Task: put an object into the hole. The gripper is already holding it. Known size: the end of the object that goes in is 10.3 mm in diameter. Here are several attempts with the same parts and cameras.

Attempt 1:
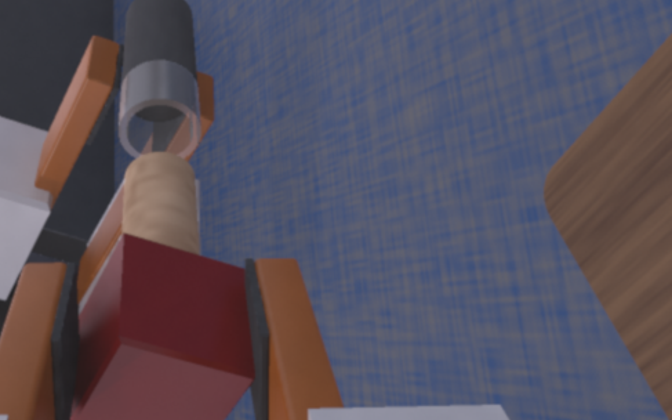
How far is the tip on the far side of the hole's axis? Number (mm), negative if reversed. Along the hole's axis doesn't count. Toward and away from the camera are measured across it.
0.0

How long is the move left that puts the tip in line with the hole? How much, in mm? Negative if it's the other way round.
0.0

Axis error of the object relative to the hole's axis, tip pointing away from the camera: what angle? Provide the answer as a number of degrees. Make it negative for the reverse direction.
0
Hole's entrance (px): [159, 132]

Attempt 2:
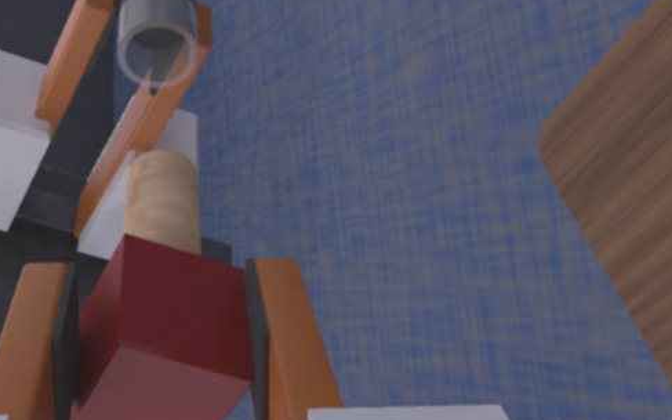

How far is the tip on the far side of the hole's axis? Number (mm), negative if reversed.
8.6

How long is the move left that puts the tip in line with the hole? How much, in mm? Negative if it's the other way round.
0.6

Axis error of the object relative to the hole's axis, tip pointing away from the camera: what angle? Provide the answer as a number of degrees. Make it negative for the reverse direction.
1
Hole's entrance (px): [158, 55]

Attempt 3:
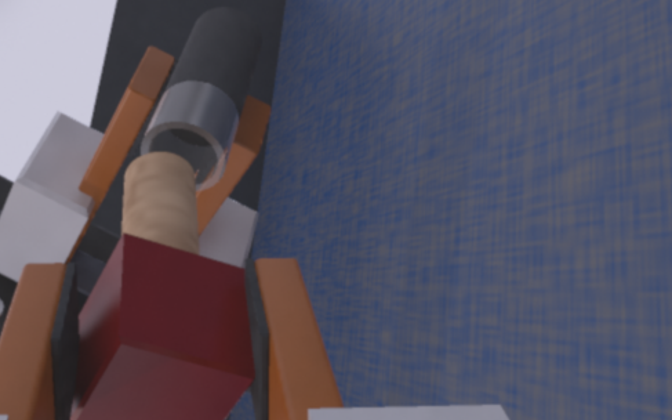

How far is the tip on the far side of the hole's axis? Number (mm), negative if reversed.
1.8

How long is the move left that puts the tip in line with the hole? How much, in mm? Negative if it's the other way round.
-2.0
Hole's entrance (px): [182, 157]

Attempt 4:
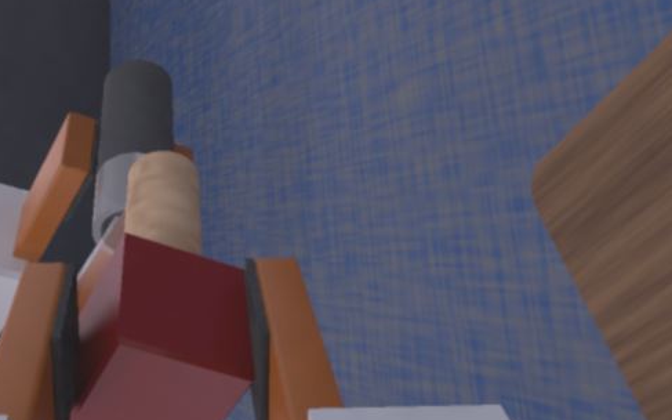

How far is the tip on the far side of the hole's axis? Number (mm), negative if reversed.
-12.9

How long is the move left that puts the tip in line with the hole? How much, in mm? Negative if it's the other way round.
4.4

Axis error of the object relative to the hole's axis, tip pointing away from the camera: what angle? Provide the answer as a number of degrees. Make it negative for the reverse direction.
4
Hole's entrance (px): [134, 232]

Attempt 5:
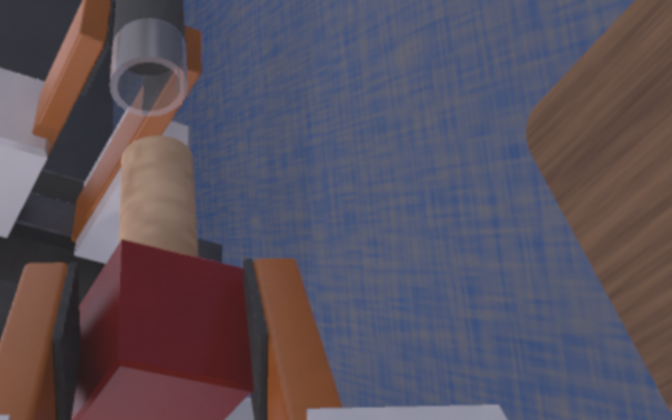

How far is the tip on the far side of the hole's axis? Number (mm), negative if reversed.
-3.9

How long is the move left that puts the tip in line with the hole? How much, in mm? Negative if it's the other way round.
1.4

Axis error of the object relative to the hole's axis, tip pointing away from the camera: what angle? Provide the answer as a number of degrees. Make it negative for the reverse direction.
-4
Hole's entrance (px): [148, 87]

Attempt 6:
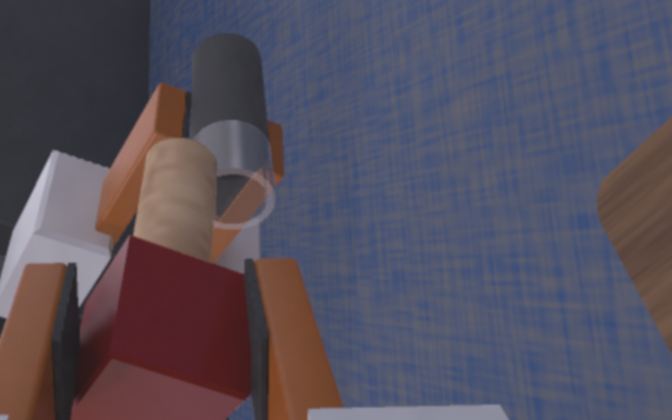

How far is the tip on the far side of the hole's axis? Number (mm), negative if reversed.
-9.5

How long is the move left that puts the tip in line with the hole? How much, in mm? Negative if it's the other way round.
-7.5

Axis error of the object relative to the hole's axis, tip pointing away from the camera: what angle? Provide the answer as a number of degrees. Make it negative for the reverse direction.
-4
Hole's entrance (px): [232, 199]
